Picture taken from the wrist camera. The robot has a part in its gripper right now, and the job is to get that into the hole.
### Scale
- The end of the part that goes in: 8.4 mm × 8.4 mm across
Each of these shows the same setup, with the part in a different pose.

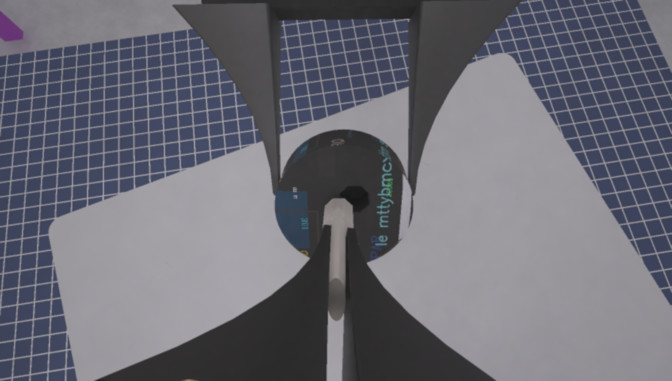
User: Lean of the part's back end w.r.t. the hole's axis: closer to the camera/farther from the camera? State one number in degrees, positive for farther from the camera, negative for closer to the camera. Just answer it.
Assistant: -3

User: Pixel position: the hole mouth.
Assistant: (354, 199)

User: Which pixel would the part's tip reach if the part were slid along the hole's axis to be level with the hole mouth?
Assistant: (338, 208)

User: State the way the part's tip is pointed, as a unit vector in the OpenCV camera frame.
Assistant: [0.03, -0.43, 0.90]

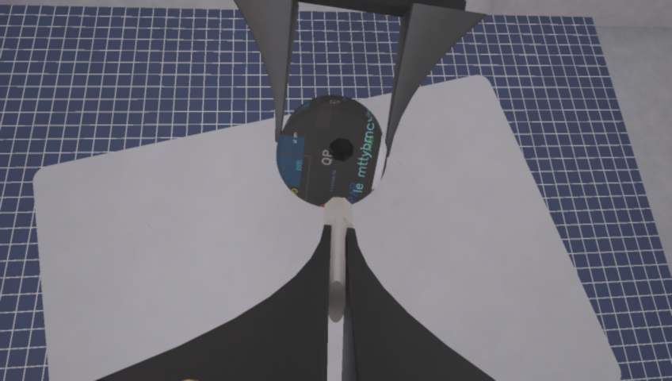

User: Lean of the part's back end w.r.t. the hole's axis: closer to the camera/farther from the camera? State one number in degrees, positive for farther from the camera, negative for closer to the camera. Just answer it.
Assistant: 0

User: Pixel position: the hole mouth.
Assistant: (341, 150)

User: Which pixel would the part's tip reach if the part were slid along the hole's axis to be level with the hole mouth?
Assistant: (339, 163)

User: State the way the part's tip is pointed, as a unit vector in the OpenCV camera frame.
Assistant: [0.03, -0.45, 0.89]

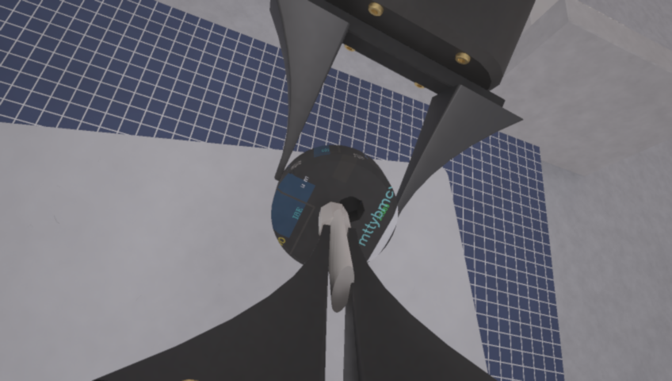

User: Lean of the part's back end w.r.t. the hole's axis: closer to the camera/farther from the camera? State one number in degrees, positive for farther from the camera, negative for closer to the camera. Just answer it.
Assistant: 0

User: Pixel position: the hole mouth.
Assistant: (350, 210)

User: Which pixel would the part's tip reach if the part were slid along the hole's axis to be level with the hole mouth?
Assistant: (331, 202)

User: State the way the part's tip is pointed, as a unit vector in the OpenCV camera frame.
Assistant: [-0.04, -0.33, 0.94]

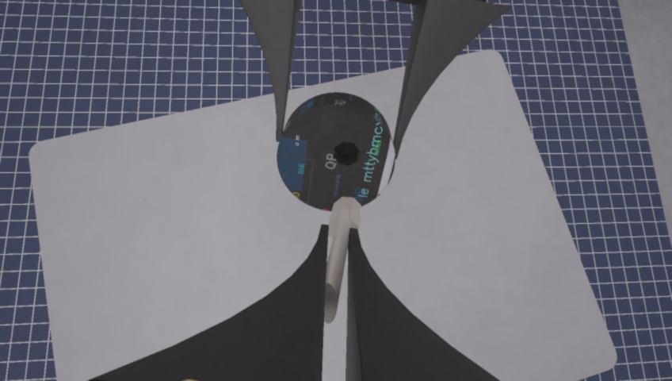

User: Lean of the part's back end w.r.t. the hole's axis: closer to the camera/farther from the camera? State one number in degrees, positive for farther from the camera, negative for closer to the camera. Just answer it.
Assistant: -4

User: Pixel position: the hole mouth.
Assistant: (346, 154)

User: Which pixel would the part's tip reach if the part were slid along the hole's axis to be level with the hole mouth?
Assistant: (348, 166)

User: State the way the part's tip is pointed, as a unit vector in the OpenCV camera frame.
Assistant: [0.14, -0.46, 0.88]

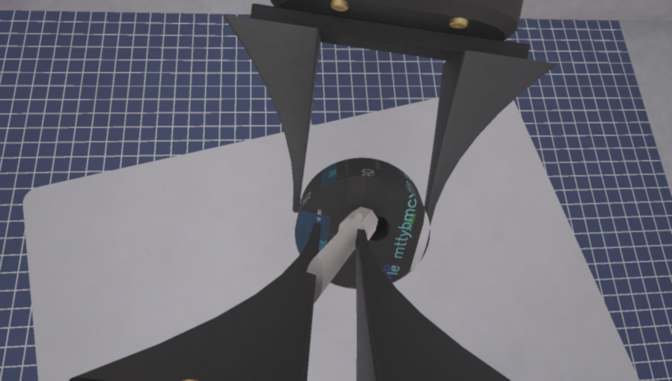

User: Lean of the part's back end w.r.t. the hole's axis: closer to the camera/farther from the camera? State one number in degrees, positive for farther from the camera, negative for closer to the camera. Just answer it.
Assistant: -14

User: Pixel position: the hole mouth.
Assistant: (375, 229)

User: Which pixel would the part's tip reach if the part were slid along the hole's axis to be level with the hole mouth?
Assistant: (363, 217)

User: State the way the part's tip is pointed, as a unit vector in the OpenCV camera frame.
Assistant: [0.33, -0.26, 0.91]

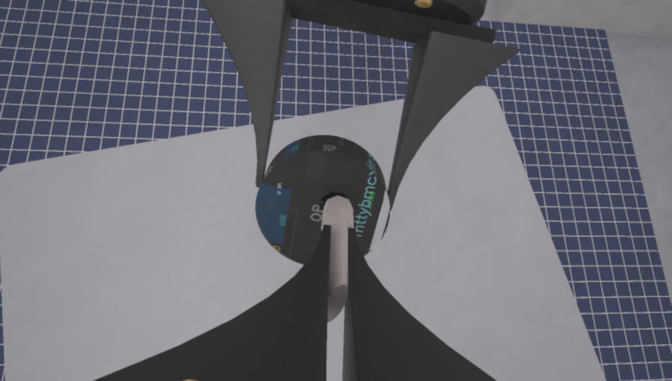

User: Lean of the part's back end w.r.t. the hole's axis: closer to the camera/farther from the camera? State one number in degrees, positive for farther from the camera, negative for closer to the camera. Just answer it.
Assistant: 0

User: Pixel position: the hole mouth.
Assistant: (335, 205)

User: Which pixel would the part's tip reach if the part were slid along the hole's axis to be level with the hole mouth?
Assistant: (338, 202)

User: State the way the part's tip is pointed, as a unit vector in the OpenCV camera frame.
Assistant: [0.03, -0.47, 0.88]

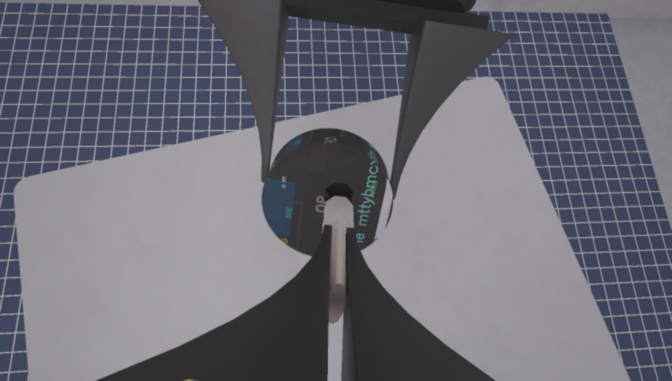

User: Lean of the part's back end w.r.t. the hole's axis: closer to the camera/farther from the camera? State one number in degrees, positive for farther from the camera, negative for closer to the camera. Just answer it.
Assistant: 0

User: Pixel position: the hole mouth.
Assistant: (338, 196)

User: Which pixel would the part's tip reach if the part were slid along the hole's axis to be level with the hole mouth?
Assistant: (338, 196)

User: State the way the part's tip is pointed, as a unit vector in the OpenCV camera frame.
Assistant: [0.03, -0.47, 0.88]
